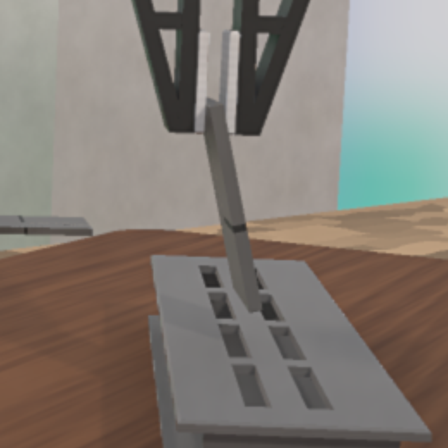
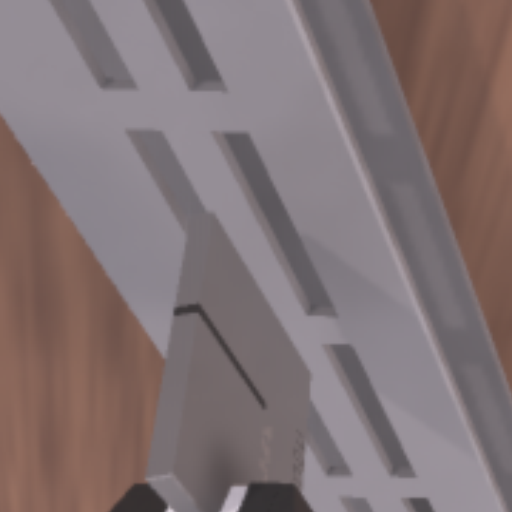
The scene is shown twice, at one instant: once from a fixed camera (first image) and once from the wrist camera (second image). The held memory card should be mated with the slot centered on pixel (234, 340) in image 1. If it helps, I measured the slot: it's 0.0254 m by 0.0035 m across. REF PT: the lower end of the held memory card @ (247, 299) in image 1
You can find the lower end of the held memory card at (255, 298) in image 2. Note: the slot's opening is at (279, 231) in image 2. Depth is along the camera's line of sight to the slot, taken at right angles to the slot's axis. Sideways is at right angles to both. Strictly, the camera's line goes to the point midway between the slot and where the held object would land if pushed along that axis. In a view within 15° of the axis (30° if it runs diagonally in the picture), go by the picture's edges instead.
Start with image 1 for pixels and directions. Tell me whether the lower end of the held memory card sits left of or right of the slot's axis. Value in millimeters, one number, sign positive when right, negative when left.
1.7
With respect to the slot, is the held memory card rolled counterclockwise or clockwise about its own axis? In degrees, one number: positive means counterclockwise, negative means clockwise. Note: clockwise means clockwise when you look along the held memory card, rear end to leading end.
1.7
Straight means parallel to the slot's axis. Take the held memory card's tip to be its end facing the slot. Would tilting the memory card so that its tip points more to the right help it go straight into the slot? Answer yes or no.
no
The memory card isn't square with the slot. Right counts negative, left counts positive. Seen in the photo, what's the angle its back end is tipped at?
13.6°
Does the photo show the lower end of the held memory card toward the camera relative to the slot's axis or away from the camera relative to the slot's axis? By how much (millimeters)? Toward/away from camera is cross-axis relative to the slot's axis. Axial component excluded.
4.2 mm away
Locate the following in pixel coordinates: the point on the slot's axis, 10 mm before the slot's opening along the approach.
(237, 277)
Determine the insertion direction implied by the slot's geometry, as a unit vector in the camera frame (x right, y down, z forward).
[-0.04, 0.99, 0.15]
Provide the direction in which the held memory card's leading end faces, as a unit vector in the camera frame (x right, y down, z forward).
[0.20, 0.97, 0.13]
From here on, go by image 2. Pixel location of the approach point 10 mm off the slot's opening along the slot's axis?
(246, 300)
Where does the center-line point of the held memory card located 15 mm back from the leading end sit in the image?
(242, 409)
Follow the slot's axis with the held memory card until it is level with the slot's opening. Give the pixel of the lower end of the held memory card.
(274, 259)
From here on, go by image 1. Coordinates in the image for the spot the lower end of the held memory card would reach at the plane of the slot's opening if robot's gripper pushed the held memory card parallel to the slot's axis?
(245, 335)
